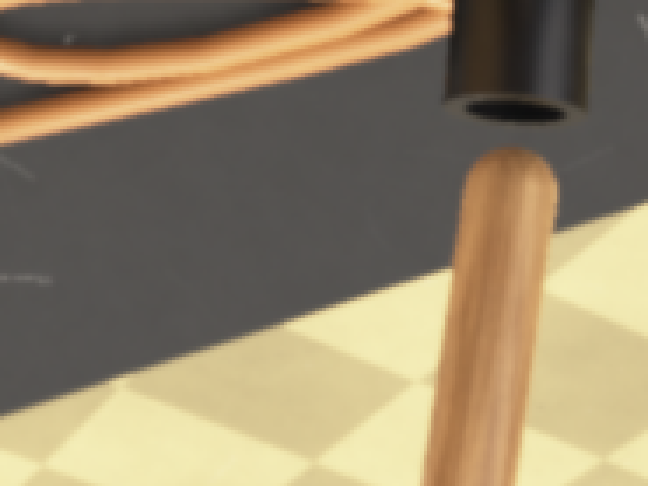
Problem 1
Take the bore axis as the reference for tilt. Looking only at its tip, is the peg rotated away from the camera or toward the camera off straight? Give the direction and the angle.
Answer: Away from the camera, 3°
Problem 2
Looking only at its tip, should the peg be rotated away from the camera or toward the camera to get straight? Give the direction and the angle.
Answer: Toward the camera, 3°
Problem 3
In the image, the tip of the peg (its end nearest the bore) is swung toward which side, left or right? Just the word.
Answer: right
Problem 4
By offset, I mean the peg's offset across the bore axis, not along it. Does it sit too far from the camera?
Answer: Yes.
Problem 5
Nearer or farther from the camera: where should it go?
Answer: nearer
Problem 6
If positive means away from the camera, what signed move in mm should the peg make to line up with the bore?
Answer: -6.1 mm
